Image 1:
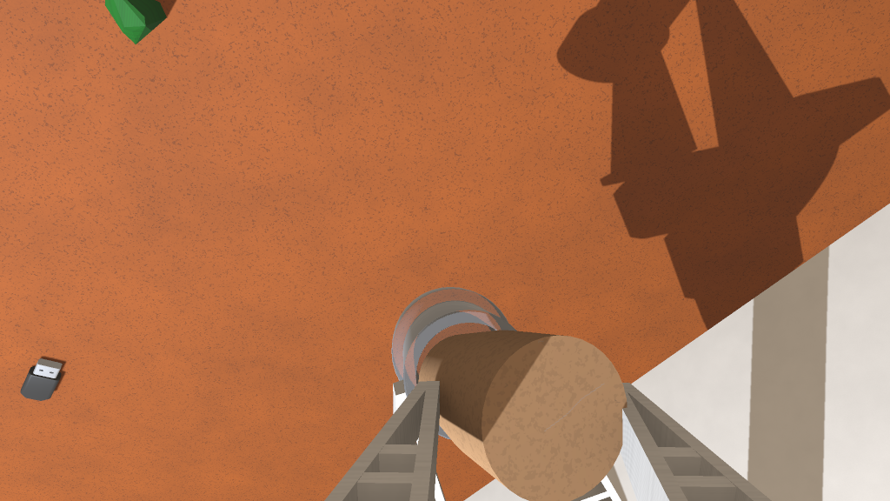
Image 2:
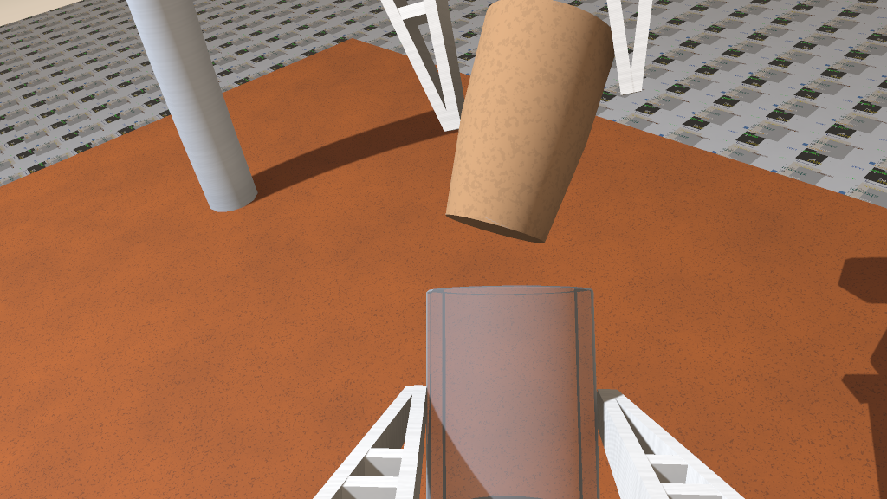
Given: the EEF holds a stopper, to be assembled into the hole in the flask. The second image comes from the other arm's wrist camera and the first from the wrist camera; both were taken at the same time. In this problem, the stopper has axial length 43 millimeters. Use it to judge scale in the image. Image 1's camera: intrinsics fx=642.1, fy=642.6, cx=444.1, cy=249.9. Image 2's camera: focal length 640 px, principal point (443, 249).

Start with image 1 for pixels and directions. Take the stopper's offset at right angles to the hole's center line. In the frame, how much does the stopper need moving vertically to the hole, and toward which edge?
1.2 mm, toward the bottom edge

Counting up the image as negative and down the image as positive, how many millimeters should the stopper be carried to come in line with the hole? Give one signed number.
+1.2 mm

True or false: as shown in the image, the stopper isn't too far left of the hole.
False

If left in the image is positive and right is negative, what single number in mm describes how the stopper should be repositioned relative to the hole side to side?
-3.0 mm

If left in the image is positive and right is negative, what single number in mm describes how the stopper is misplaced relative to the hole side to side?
+3.0 mm

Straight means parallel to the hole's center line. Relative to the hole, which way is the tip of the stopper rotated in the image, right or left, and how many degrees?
Left, 17 degrees

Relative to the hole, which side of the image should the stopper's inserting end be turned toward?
Right
